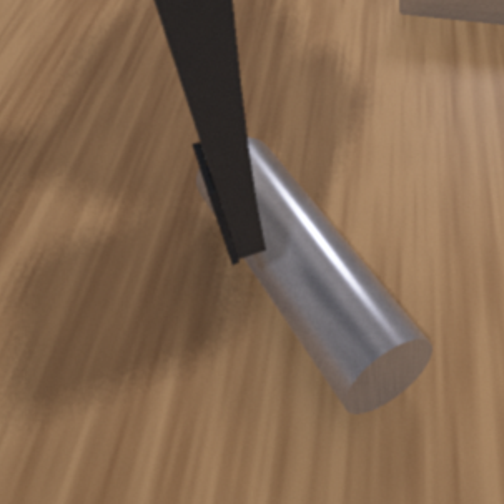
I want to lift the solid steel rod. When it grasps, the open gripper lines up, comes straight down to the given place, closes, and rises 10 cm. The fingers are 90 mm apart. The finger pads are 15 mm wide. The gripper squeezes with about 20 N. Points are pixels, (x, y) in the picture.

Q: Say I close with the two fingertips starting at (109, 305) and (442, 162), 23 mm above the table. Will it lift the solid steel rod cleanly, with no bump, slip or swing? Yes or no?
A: No
